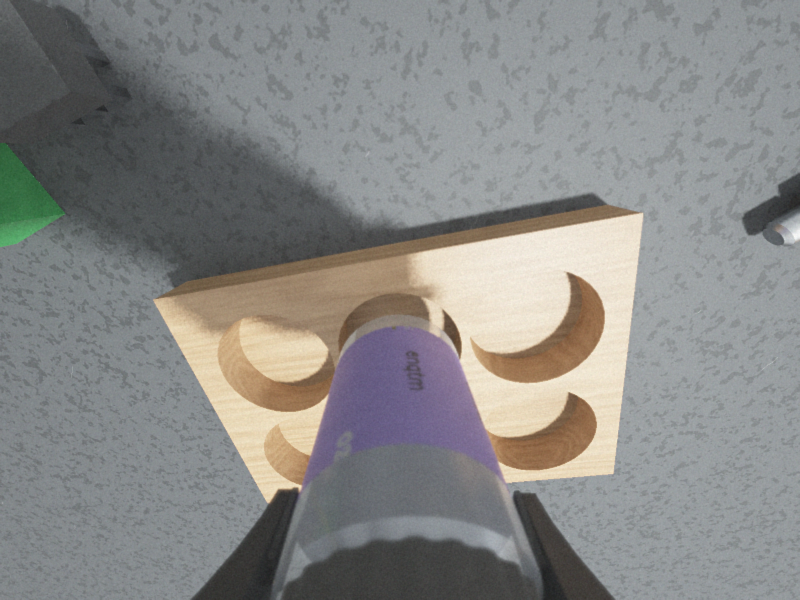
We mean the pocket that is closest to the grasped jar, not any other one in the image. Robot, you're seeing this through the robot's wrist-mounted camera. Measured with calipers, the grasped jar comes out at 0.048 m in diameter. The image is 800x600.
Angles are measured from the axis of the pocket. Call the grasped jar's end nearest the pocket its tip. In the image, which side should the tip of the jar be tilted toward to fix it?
Right
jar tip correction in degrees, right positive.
4
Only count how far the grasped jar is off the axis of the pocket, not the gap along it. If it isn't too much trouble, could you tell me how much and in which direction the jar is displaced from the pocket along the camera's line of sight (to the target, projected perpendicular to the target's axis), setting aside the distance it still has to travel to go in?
2.5 mm away from the camera
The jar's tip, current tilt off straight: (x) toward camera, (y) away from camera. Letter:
y
